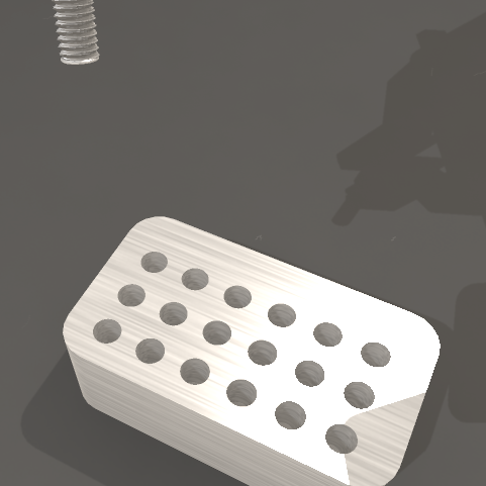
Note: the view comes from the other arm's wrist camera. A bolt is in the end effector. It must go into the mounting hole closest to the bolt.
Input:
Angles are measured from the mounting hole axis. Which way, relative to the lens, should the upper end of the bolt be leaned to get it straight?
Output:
Toward the lens
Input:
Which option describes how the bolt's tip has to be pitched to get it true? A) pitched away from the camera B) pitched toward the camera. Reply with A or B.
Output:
A
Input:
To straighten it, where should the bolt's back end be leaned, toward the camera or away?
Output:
It should be leaned toward the camera.
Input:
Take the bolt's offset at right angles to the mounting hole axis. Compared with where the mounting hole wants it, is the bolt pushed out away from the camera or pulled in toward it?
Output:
Pushed out
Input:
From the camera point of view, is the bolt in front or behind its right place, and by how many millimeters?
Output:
Behind, 2.1 mm
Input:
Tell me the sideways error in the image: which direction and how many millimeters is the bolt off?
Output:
Right, 3.8 mm
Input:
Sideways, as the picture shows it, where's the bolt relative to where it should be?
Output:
Too far right
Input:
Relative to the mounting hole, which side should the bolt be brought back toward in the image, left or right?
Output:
Left
